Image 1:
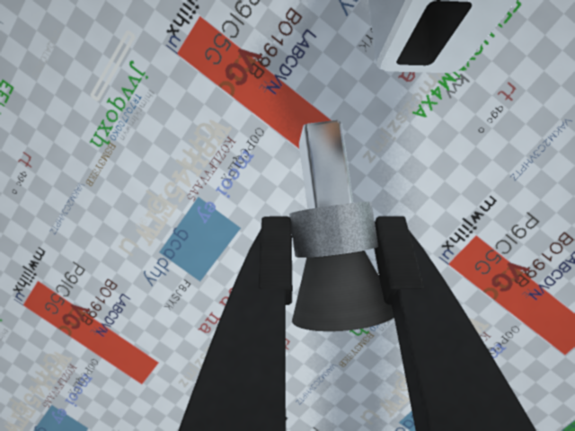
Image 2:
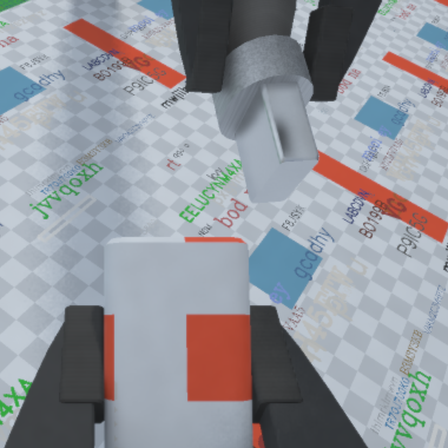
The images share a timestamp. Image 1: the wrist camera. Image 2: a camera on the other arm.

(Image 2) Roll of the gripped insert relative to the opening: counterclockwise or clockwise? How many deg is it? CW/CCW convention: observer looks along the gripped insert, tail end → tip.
Counterclockwise, 5°
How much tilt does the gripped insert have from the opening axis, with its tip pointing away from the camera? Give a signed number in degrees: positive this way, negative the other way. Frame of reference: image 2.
-11
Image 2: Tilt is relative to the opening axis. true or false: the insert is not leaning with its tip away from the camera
true
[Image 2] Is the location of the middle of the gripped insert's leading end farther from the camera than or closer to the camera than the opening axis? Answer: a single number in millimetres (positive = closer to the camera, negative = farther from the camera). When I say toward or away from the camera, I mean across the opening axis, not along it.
-26.9
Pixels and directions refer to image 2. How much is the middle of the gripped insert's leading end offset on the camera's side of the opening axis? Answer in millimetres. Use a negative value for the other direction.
-26.9
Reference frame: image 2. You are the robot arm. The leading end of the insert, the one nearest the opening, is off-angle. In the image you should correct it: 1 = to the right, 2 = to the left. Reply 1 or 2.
2
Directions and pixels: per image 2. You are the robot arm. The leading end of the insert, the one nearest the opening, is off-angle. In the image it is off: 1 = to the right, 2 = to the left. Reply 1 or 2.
1
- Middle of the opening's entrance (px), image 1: (430, 36)
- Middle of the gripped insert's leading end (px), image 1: (318, 132)
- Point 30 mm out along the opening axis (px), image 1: (446, 124)
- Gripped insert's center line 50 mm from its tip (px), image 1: (339, 285)
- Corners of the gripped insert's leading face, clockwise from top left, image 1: (303, 124), (341, 119), (329, 139), (299, 143)
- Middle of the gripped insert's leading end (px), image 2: (282, 183)
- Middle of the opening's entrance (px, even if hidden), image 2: (180, 249)
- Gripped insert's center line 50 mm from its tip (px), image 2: (247, 46)
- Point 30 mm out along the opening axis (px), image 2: (179, 133)
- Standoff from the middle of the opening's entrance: 22.4 mm
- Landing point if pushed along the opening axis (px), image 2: (285, 259)
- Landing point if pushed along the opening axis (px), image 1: (313, 74)
